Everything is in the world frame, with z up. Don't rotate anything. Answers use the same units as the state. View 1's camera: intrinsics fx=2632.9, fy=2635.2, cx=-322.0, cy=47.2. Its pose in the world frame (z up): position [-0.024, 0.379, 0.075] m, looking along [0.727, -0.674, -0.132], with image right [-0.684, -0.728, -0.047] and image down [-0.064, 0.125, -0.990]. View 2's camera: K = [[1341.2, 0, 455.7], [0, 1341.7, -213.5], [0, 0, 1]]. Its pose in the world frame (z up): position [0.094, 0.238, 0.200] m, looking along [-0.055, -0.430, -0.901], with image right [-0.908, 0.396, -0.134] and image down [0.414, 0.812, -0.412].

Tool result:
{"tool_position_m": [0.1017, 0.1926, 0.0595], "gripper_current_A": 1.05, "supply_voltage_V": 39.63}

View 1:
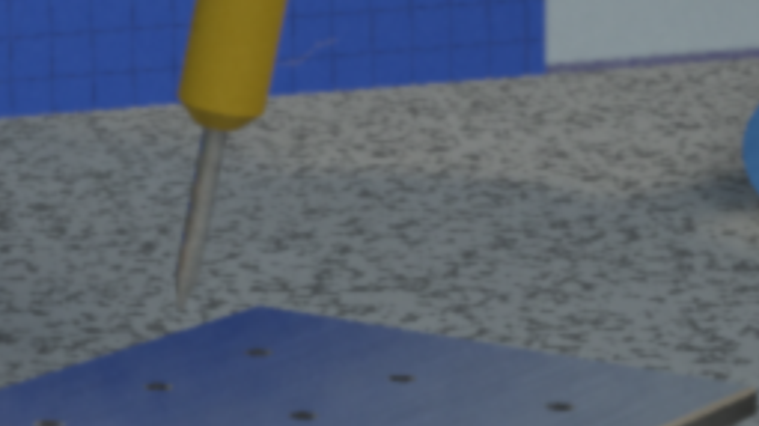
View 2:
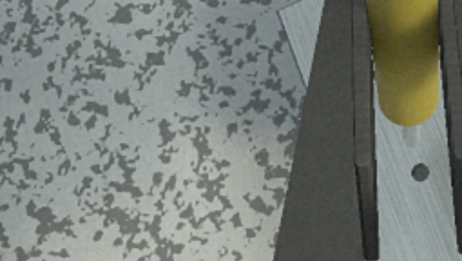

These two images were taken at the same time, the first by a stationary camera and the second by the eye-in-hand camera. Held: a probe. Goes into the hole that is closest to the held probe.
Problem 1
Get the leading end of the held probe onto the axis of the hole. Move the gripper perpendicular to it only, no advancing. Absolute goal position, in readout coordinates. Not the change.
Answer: [0.1025, 0.1948, 0.0595]
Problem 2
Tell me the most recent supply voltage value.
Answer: 39.63 V
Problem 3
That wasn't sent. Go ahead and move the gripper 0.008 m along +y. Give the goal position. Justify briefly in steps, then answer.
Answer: Now at [0.1017, 0.1926, 0.0595]
Move by [0.0000, 0.0080, 0.0000]
x: 0.1017 + 0.0000 = 0.1017
y: 0.1926 + 0.0080 = 0.2006
z: 0.0595 + 0.0000 = 0.0595
Answer: [0.1017, 0.2006, 0.0595]
